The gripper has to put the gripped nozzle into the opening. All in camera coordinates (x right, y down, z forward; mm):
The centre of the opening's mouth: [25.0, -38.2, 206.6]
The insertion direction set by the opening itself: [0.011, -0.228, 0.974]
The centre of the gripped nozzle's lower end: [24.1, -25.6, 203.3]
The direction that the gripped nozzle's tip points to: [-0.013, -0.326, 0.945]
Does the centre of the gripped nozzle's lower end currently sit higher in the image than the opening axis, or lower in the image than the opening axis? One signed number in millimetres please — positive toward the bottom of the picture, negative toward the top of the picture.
11.5
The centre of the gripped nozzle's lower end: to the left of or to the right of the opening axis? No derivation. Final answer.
left
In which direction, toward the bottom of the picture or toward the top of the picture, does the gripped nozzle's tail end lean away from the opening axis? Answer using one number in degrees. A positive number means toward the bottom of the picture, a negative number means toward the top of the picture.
6
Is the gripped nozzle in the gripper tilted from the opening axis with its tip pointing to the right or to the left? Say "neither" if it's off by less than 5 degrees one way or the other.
neither
